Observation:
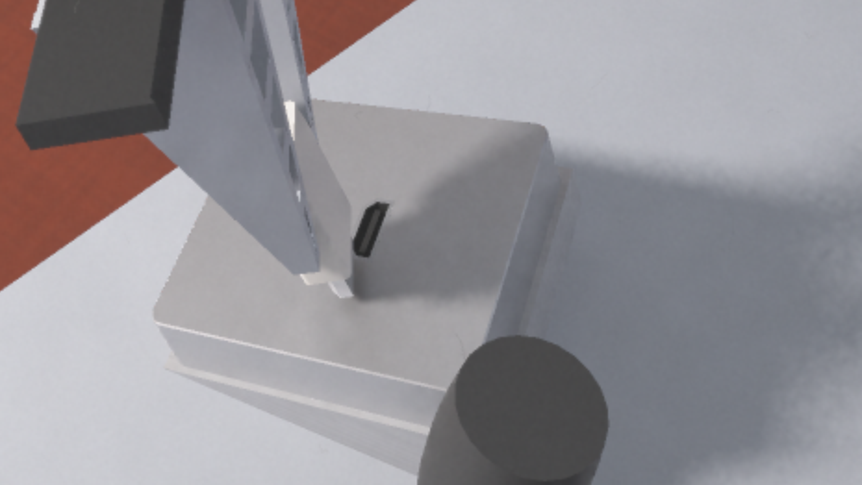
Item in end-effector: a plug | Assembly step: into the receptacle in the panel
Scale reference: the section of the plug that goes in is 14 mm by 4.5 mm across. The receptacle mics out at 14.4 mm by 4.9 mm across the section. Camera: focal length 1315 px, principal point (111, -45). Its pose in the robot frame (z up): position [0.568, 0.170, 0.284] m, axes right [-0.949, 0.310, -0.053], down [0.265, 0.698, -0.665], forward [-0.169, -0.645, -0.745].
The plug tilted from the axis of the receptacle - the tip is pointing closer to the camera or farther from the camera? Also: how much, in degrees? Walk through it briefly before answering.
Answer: If it were straight, the plug would be seen about 38° from end-on
It's seen about 40° from end-on
Its tail end leans 40 - 38 = 2° farther from the camera, so its tip points closer to the camera
Answer: 2° closer
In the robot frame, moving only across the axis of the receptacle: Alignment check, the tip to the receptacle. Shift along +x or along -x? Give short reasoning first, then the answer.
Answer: Move right ≈ 8.4 mm, along [-0.96, 0.06, 0.28]
Move farther from the camera ≈ 10.2 mm, along [-0.12, -0.97, -0.22]
x: 8.4 × -0.96 + 10.2 × -0.12 = -9.3 mm
Answer: -x
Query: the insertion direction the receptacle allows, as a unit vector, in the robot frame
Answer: [-0.25, 0.24, -0.94]
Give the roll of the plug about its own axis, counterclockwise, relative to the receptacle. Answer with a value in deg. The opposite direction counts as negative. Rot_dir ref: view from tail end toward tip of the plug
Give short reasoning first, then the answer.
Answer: Across its tip, its midline runs from (333, 271) to (353, 268)
Matched to the receptacle, that would run from (333, 268) to (353, 271)
So it's rolled about 19° counterclockwise
Answer: 19
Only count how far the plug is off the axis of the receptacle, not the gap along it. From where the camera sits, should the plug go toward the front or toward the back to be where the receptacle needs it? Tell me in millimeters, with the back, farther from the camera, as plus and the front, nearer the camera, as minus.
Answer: +10.2 mm
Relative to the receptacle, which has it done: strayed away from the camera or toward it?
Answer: toward
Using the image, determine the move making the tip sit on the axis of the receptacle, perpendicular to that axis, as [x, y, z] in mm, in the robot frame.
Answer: [-9.4, -9.3, 0.1]
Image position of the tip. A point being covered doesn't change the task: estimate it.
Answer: (343, 270)
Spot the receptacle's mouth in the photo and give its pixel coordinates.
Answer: (369, 228)
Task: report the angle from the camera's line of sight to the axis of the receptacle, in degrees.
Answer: 39
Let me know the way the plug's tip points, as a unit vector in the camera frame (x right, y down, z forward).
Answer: [0.42, 0.72, 0.56]
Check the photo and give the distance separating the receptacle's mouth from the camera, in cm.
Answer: 29.5 cm
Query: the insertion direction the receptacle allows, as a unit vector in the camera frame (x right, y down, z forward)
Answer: [0.37, 0.72, 0.58]
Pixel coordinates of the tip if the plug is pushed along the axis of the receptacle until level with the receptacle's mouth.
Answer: (347, 279)
